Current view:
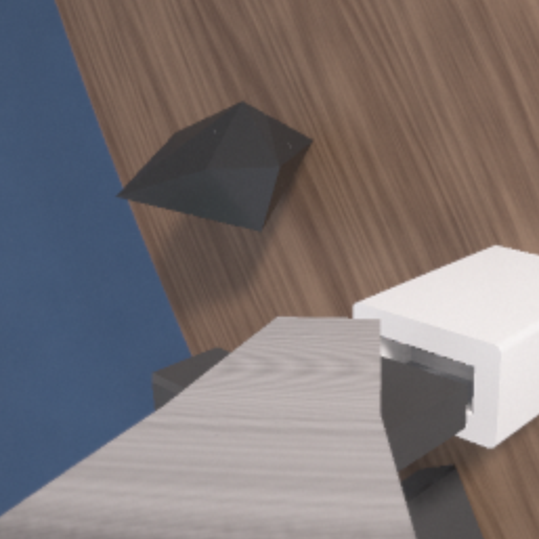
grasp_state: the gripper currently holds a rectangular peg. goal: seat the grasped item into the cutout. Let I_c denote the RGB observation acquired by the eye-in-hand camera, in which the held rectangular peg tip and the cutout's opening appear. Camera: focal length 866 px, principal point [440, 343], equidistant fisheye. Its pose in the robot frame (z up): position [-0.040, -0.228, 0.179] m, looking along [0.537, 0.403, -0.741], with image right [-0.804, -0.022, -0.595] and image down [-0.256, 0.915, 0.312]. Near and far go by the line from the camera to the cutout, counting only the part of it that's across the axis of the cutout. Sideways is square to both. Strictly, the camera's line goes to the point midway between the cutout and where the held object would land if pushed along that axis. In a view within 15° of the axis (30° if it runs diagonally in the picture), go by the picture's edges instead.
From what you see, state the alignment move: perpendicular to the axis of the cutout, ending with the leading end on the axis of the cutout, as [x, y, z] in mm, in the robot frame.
[1.7, -1.7, 0.0]

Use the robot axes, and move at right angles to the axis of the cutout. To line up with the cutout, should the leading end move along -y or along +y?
-y

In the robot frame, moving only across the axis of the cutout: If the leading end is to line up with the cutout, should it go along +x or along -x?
+x

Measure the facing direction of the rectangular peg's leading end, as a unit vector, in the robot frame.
[0.01, 0.02, -1.00]

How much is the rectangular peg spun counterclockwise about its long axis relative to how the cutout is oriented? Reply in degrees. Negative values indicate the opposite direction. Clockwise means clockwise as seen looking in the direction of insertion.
0
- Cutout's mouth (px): [422, 373]
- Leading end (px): [418, 389]
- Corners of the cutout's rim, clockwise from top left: [376, 336], [472, 368], [470, 412], [376, 378]
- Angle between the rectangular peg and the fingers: 36°
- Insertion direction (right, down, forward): [0.59, -0.31, 0.74]
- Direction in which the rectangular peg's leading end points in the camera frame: [0.59, -0.29, 0.76]
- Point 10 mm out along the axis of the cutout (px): [390, 390]
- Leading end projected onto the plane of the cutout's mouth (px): [428, 383]
